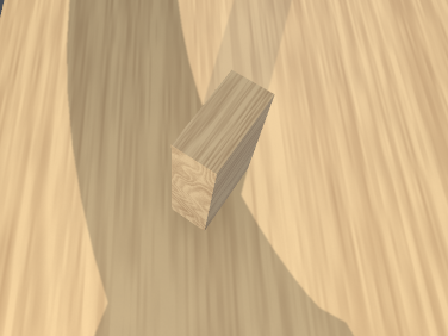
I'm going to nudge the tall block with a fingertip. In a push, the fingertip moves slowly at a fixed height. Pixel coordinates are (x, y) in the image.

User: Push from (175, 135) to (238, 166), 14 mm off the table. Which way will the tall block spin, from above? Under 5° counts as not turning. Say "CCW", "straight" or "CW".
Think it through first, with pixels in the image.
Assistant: In the image, it goes mostly right.
The center of mass is at (216, 159). Projected to the push's height, it's at (212, 178).
The push's line passes above the center of mass.
Pushing right, above the center of mass, turns it clockwise.
Answer: CW
